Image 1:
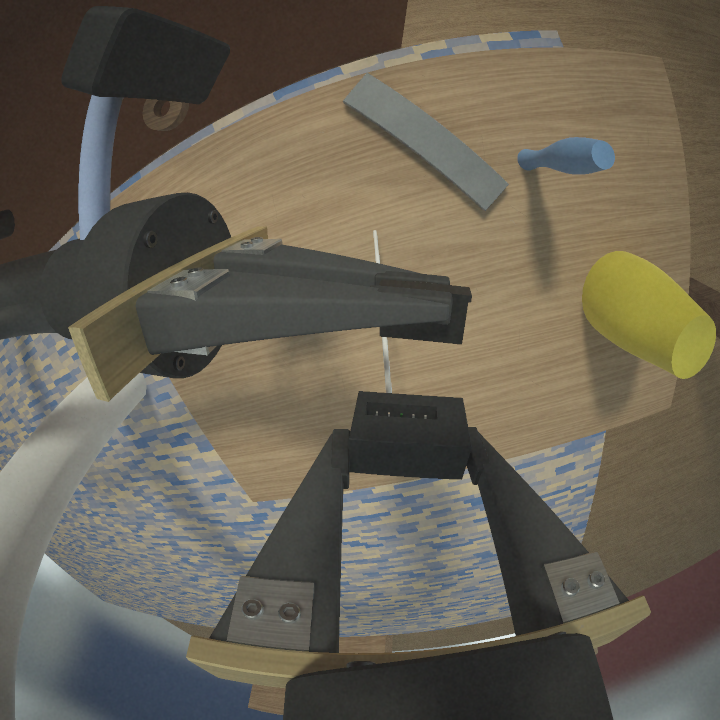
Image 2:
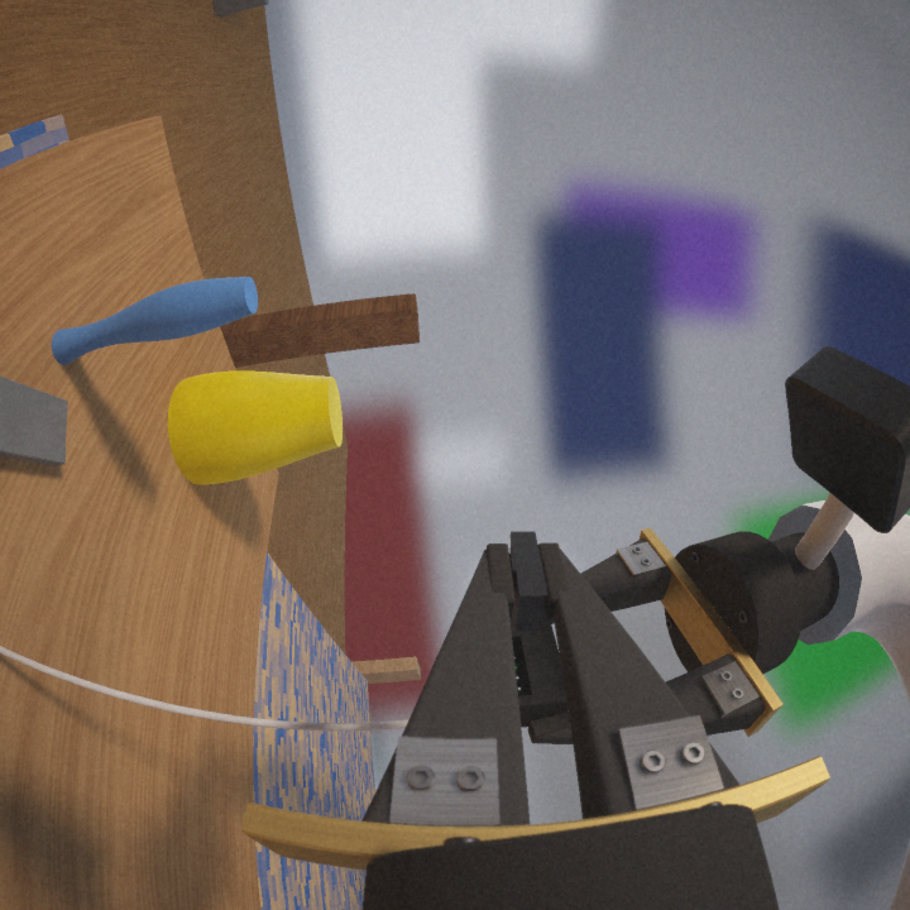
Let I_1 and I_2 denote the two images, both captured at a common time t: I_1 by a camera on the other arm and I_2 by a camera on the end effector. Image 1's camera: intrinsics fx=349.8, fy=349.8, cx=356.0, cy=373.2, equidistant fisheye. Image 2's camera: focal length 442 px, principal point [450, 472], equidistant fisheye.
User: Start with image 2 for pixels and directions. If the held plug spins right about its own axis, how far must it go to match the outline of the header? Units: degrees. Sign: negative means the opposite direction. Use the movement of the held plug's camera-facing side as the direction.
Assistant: 4
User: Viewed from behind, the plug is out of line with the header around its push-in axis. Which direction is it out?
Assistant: Clockwise
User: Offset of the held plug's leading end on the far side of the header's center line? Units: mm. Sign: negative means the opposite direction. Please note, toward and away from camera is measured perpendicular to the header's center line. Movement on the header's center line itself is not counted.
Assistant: 3.7
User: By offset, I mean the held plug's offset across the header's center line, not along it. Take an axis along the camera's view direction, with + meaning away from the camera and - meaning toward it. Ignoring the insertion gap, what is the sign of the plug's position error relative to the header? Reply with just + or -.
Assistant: +
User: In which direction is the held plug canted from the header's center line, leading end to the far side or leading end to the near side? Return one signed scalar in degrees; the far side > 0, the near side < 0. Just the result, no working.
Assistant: 0
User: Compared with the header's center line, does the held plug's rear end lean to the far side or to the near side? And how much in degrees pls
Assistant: 0 deg
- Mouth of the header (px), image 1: [401, 410]
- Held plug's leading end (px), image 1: [421, 335]
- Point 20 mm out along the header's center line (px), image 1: [406, 360]
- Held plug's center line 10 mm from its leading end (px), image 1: [423, 304]
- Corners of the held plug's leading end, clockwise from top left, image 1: [382, 327], [460, 334], [461, 345], [379, 337]
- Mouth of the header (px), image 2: [515, 665]
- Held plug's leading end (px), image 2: [522, 599]
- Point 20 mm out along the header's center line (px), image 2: [522, 628]
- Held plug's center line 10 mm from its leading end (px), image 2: [526, 575]
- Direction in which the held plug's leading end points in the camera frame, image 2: [0.01, 0.86, 0.52]
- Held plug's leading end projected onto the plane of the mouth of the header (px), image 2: [513, 655]
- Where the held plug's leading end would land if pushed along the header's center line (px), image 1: [413, 411]
